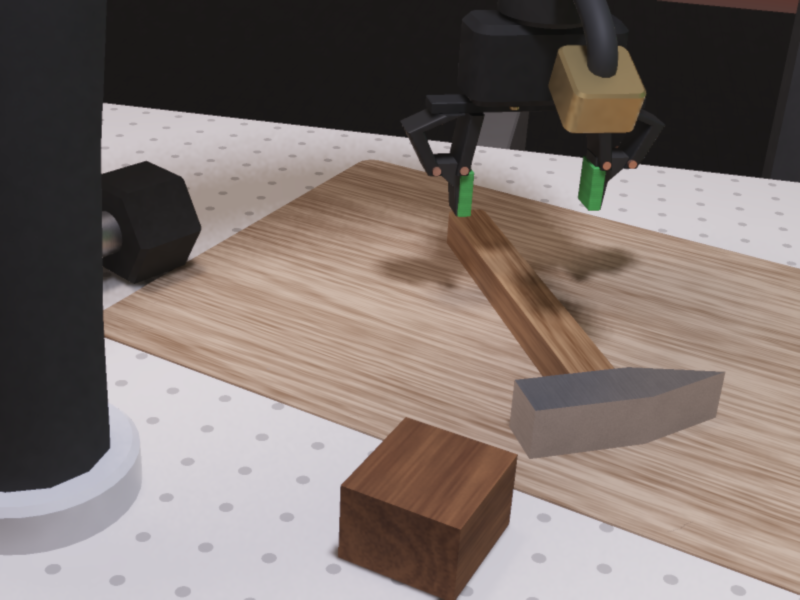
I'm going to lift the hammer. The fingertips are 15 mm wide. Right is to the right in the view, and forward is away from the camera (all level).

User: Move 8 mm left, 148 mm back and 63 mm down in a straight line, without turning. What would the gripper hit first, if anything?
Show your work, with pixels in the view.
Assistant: Path of the gripper's tip: [525, 207] to [523, 459]
Height above the table: 54 mm to -9 mm
After 94 mm, a finger hits the hammer at [593, 343].
Answer: The hammer
